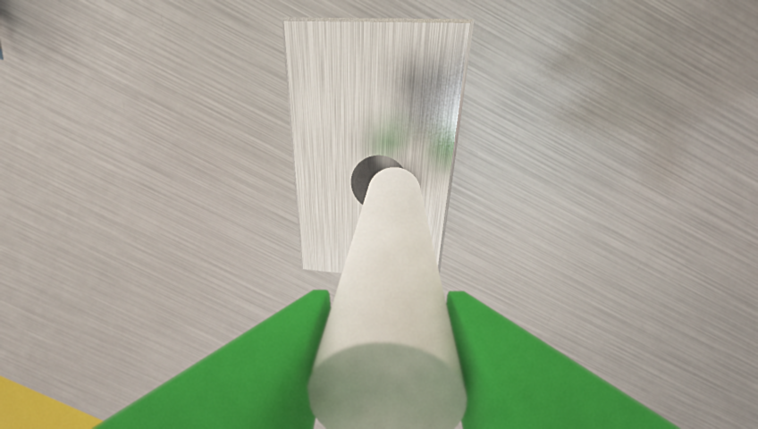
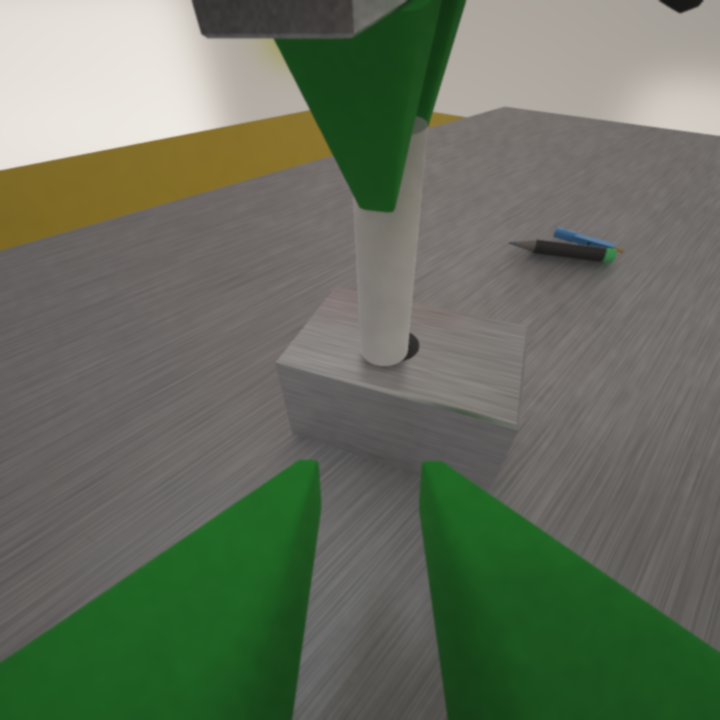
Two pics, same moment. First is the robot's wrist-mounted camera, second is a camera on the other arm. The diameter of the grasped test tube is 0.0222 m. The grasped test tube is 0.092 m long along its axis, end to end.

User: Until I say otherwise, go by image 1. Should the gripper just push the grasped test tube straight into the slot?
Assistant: Not yet. Tilt the grasped test tube's rear end 4° left, pivoting on its tip. Move the grasped test tube 7.2 mm left. Then guide it straight in.
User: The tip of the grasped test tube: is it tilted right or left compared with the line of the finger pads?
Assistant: Right
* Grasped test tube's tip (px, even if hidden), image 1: (394, 192)
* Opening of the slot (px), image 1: (379, 184)
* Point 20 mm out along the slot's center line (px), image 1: (371, 200)
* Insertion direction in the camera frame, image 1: [0.14, -0.38, 0.91]
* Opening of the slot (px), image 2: (393, 344)
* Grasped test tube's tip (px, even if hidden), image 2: (384, 349)
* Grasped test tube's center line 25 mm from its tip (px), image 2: (384, 308)
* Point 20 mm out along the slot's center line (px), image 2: (396, 310)
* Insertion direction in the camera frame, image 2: [0.01, 0.71, 0.70]
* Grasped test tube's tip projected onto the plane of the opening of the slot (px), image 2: (383, 351)
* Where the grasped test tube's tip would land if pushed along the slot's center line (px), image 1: (394, 191)
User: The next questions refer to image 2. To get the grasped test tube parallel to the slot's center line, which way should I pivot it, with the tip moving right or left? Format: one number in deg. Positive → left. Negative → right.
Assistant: 1
